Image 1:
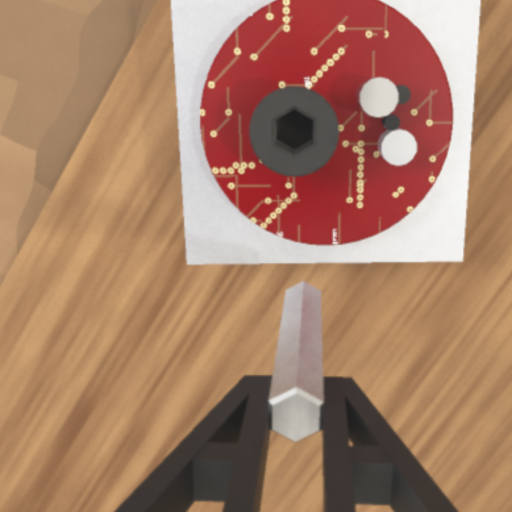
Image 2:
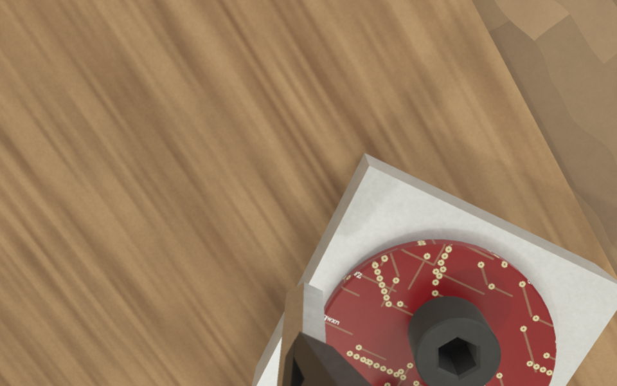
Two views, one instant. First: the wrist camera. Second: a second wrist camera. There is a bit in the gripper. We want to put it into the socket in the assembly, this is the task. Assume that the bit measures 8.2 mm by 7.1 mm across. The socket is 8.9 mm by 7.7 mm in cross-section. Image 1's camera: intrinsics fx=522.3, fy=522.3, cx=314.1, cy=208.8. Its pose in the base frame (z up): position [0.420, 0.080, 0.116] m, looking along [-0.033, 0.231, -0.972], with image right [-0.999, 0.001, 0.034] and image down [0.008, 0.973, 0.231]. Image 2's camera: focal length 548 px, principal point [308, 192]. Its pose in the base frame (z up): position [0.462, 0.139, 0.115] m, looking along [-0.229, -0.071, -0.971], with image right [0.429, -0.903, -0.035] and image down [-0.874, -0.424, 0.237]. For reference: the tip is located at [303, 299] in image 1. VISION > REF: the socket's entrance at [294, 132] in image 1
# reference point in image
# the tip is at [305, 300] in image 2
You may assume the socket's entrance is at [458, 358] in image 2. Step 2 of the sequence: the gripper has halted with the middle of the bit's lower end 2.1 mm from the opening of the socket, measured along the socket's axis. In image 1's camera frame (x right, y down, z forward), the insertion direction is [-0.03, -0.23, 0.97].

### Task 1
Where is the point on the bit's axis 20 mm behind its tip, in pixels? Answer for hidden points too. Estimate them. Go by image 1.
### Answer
[300, 344]
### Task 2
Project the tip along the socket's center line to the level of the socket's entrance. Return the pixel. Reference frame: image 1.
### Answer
[303, 295]
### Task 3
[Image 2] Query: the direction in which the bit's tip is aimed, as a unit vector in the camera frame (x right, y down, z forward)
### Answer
[0.00, -0.21, 0.98]
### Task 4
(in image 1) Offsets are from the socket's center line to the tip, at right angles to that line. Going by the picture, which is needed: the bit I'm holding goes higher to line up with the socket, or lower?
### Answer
higher
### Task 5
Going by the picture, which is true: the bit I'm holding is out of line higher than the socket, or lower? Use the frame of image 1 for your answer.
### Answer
lower
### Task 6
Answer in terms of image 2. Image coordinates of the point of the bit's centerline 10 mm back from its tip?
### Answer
[304, 323]
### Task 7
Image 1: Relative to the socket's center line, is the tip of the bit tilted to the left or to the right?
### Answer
right
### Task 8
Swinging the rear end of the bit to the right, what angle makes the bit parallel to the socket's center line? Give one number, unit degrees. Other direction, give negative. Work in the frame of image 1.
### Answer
2.1
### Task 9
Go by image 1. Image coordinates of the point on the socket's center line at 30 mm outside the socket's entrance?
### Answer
[293, 151]
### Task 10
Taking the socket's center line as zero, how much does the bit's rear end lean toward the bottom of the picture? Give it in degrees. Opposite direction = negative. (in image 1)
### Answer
-1.1
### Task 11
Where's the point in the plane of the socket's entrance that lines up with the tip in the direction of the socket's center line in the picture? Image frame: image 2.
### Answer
[305, 296]
